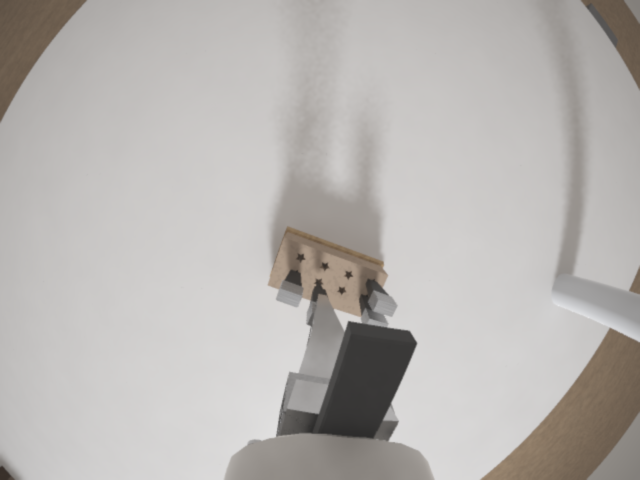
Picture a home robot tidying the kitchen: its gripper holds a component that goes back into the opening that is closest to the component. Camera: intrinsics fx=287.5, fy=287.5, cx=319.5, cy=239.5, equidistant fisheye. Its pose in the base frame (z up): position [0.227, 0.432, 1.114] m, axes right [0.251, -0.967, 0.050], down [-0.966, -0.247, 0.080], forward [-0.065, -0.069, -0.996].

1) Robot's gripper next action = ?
It's lined up and straight, so guide it straight in.

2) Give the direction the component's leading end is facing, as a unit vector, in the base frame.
[0.12, 0.01, -0.99]

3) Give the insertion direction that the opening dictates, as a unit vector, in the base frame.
[0.11, -0.01, -0.99]

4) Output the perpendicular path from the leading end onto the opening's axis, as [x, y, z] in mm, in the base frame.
[0.3, 0.0, 0.0]
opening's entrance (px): [318, 282]
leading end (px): [318, 286]
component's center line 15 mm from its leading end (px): [319, 293]
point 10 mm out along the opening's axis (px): [318, 286]
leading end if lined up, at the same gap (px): [318, 285]
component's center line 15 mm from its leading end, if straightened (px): [318, 292]
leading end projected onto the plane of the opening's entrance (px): [318, 282]
